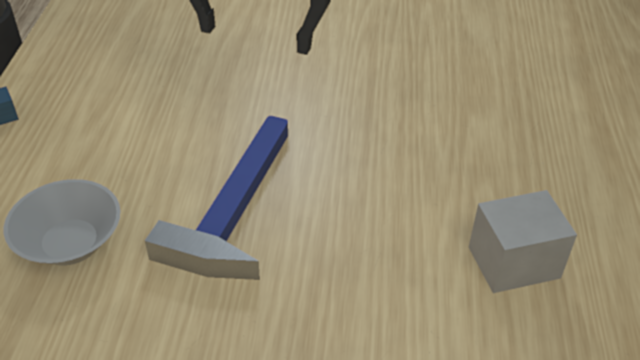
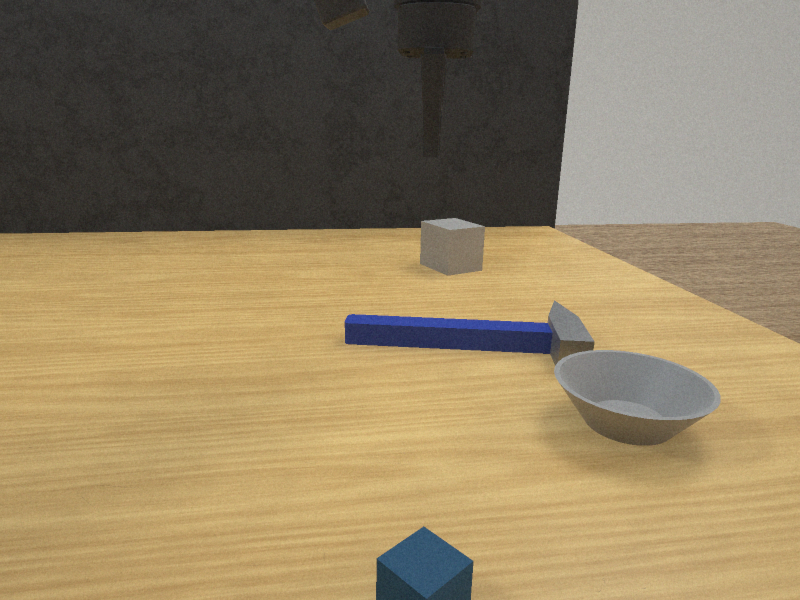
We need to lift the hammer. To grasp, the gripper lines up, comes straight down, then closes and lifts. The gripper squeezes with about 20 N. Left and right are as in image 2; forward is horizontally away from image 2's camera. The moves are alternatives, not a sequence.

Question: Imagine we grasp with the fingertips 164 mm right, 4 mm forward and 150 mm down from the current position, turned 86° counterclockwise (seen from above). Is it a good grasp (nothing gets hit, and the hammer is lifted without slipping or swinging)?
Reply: No

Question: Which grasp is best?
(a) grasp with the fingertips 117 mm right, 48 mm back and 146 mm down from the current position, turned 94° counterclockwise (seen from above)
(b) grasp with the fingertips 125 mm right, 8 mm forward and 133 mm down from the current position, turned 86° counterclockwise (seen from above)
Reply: (a)
